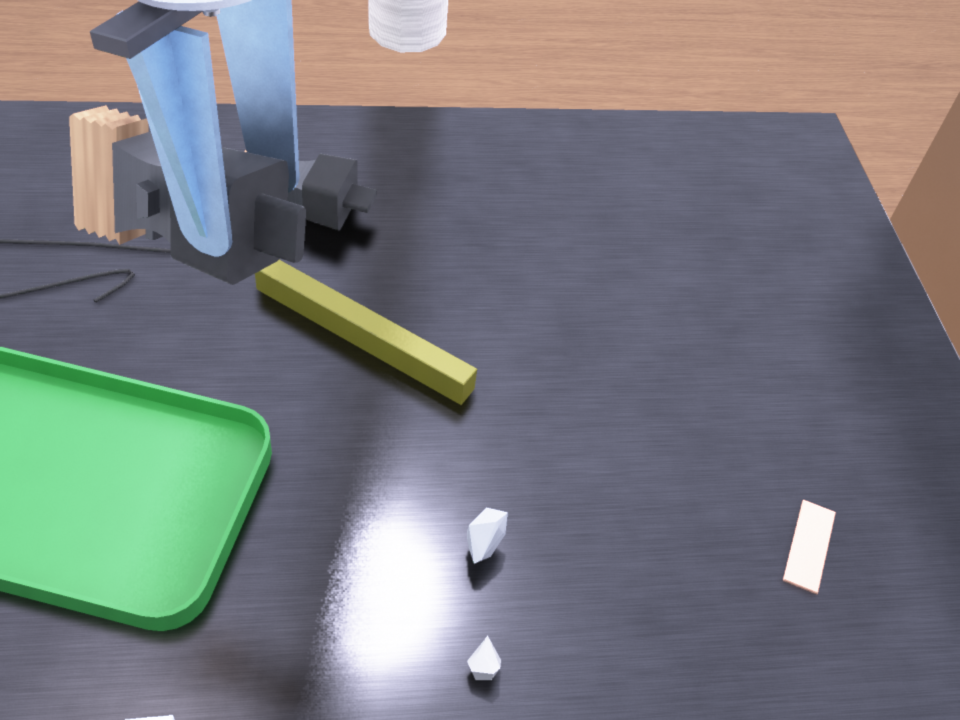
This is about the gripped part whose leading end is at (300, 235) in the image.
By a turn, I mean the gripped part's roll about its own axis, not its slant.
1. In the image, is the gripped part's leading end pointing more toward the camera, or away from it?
Toward

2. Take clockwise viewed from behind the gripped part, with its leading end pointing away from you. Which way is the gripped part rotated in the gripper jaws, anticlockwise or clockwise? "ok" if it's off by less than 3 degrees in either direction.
Anticlockwise

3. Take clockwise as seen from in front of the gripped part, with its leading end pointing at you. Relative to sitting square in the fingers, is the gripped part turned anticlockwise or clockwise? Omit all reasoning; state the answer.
Clockwise

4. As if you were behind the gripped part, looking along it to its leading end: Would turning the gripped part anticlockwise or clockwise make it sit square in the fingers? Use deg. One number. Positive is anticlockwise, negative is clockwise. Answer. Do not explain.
-17
